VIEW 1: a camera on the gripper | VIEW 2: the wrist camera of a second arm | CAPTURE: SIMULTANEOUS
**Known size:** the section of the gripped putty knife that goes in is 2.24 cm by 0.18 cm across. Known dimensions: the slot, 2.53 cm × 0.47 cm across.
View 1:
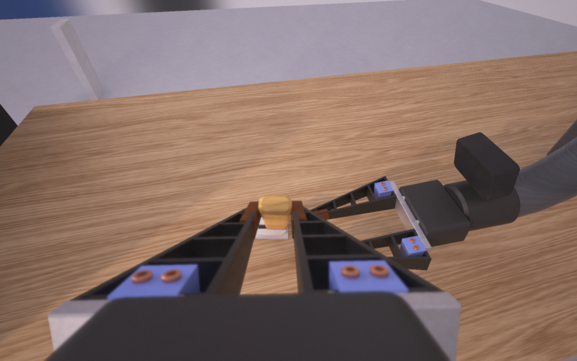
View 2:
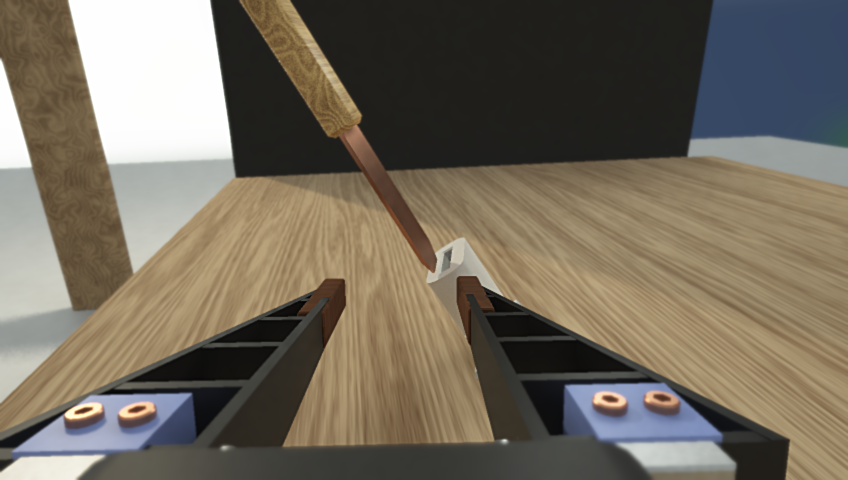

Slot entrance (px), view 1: [269, 226]
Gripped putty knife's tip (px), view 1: [276, 229]
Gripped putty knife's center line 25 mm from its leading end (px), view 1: [276, 227]
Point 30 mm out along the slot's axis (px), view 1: [267, 225]
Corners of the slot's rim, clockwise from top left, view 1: [258, 224], [280, 224], [280, 228], [258, 228]
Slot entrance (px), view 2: [445, 259]
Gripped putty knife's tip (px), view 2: [435, 266]
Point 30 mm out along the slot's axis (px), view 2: [408, 204]
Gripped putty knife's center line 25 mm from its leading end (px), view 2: [404, 218]
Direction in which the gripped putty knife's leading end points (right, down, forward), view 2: [0.52, 0.81, 0.27]
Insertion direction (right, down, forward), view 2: [0.55, 0.80, 0.22]
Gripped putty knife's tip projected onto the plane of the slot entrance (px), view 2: [438, 270]
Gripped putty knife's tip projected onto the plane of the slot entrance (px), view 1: [276, 229]
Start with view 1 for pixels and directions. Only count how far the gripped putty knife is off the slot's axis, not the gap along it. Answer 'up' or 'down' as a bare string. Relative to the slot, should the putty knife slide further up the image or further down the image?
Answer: up
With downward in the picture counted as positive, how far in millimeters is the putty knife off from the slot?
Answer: +3 mm
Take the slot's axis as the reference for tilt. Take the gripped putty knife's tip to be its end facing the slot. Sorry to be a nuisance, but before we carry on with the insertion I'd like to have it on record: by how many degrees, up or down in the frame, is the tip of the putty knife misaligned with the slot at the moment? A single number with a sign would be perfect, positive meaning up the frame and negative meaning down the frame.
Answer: -2.8°
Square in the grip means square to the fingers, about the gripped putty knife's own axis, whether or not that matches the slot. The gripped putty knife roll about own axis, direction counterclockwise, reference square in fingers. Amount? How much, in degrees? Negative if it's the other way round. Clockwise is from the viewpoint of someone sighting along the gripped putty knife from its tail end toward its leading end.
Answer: -2.9
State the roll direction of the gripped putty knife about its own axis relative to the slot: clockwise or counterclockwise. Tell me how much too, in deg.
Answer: 1.1° clockwise
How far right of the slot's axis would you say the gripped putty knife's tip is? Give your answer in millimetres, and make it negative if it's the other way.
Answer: 9
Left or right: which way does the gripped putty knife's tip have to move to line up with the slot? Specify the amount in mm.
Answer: 9 mm left
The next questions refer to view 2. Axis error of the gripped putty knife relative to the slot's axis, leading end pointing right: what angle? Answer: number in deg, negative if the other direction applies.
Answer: -2.2
